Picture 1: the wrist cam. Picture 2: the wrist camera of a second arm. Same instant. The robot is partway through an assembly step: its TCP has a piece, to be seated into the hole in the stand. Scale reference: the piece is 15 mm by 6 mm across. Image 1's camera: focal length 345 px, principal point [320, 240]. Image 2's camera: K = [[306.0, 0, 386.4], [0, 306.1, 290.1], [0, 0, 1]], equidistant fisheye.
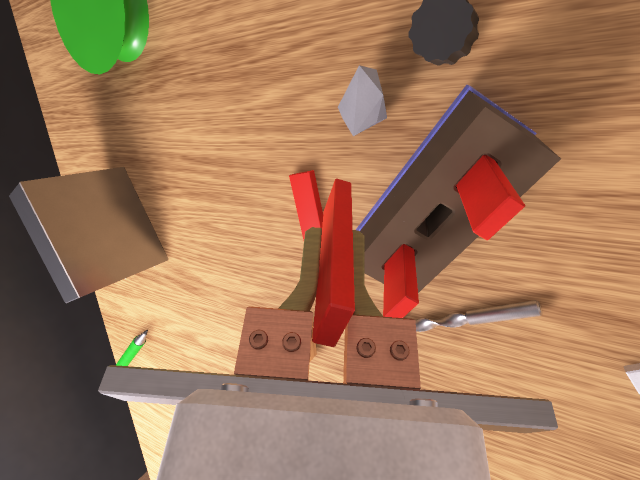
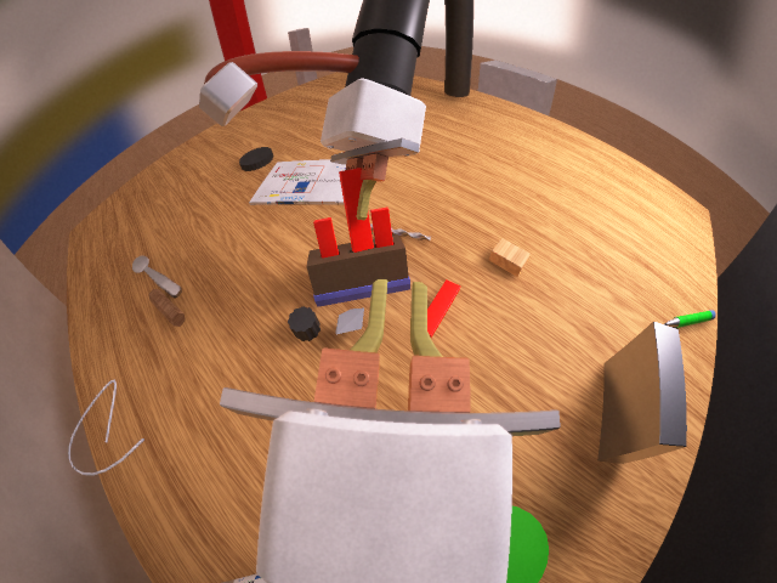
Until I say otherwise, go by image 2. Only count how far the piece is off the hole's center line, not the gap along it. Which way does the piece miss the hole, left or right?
right

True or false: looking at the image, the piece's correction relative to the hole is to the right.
False

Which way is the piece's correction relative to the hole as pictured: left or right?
Left

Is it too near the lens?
Yes

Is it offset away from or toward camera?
Toward

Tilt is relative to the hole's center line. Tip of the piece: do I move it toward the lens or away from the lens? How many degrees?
Away from the lens, 7.7°

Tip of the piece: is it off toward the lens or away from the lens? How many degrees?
Toward the lens, 7.7°
